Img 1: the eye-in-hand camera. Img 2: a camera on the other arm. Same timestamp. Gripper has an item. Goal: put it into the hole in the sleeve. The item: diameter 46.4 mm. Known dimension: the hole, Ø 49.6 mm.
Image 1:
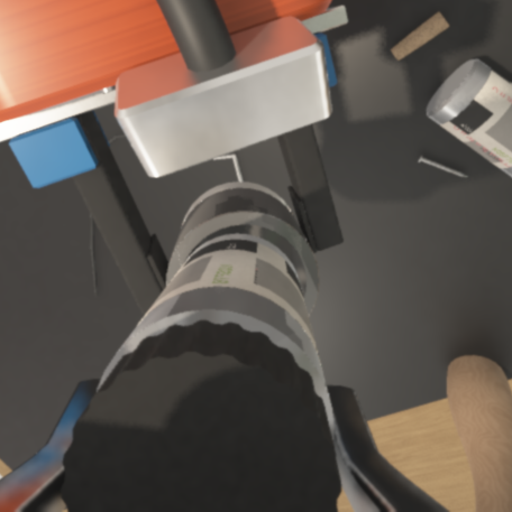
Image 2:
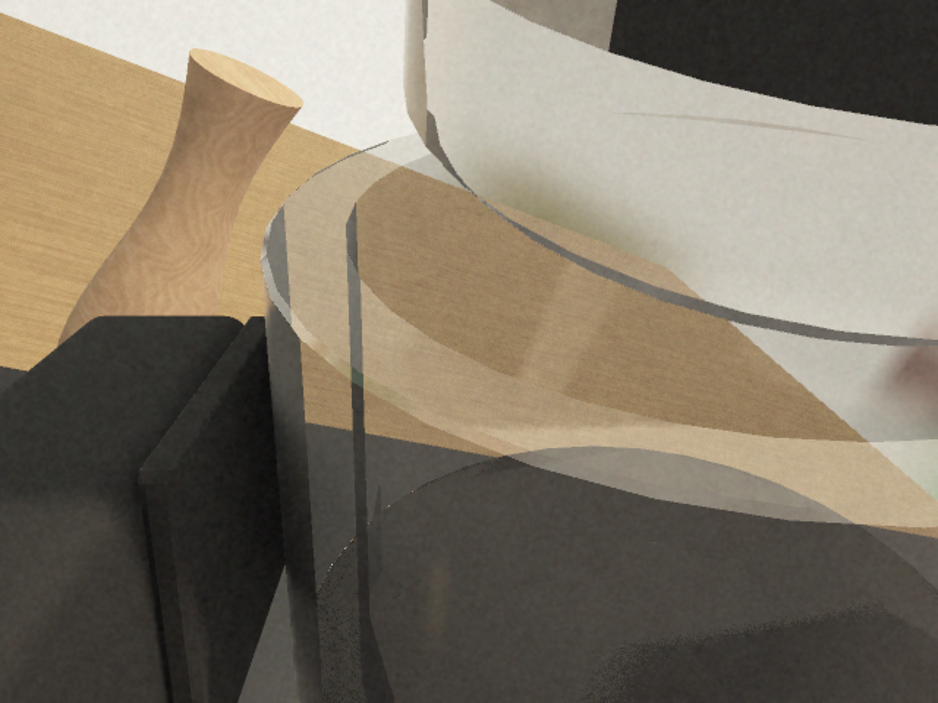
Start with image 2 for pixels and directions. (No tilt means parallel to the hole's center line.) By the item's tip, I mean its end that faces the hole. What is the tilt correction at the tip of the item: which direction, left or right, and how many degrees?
Right, 5°
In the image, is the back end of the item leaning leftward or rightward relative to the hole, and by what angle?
Rightward, 5°
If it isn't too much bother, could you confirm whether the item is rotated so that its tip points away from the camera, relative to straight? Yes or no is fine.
Yes
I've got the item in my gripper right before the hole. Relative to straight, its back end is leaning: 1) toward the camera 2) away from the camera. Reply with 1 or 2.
1
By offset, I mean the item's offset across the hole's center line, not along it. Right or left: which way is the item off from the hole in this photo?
It's off to the right.
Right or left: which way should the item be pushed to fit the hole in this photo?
It should be pushed to the left.
